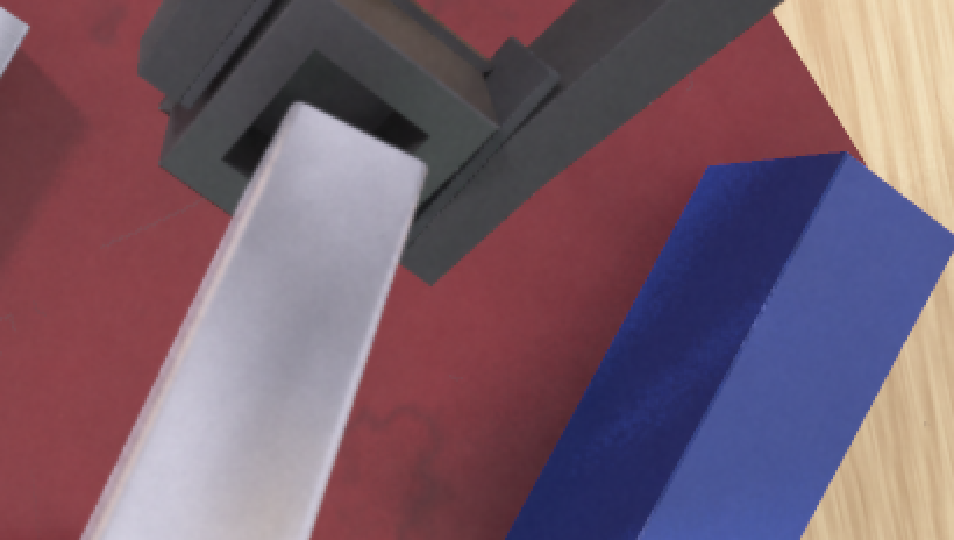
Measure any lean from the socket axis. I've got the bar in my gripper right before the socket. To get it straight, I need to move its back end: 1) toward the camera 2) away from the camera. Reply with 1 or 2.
1

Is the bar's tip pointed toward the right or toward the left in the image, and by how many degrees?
Toward the right, 15°

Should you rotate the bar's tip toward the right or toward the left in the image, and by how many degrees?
Toward the left, 15°

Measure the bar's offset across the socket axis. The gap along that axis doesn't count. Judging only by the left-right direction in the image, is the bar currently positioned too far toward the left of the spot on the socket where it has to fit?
No

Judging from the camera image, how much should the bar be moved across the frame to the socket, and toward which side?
0.9 mm toward the left

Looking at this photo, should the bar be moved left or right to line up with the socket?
It should be moved left.

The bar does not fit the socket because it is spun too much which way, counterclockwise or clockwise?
counterclockwise
